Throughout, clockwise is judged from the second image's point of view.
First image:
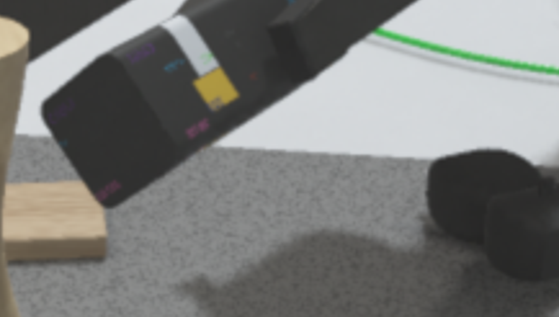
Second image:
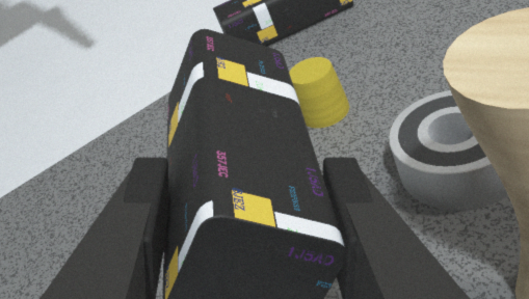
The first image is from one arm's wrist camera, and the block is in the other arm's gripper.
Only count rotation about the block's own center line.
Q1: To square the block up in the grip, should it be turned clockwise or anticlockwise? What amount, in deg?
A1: 19.9° anticlockwise
